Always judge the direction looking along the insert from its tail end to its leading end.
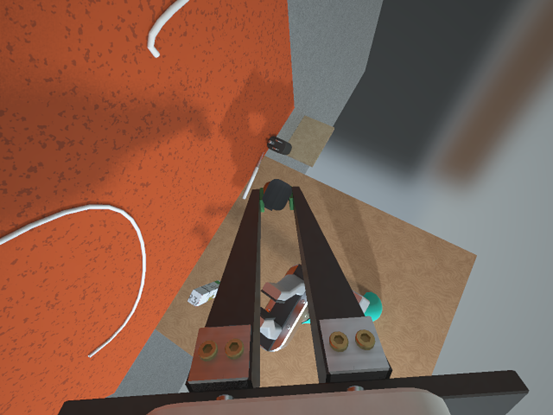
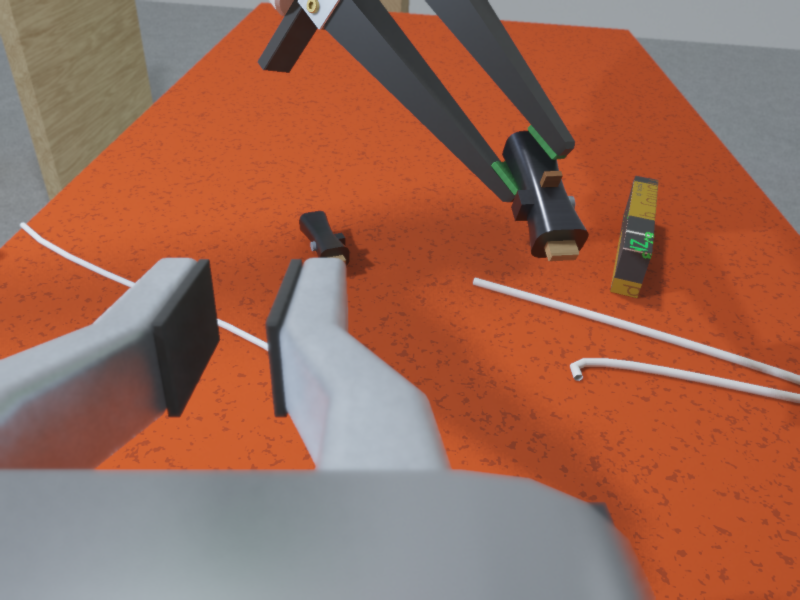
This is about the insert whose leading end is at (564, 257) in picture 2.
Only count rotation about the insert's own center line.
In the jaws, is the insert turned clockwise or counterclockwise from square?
Clockwise
